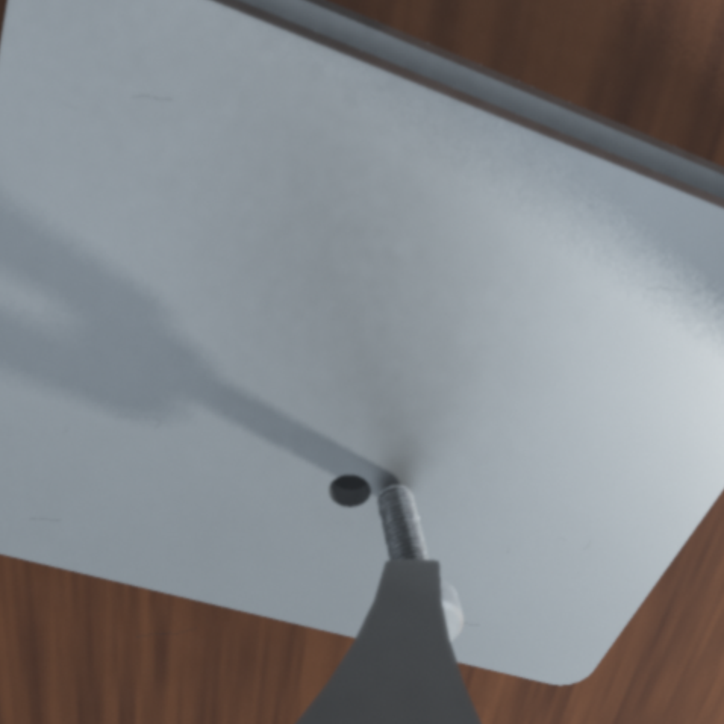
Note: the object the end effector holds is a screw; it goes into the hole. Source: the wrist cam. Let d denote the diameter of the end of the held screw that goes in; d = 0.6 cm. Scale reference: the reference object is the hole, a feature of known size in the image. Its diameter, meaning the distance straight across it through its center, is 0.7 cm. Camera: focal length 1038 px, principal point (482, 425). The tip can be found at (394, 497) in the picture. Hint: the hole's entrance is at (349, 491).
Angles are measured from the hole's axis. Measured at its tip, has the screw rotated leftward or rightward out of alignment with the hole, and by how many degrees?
Leftward, 9°
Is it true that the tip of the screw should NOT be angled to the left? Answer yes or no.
yes
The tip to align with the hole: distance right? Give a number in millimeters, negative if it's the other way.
-7.4
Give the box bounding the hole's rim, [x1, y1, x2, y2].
[328, 474, 371, 507]
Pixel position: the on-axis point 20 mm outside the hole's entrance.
(345, 576)
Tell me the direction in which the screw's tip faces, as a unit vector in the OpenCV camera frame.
[-0.22, -0.62, 0.75]
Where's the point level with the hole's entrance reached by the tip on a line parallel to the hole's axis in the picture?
(394, 490)
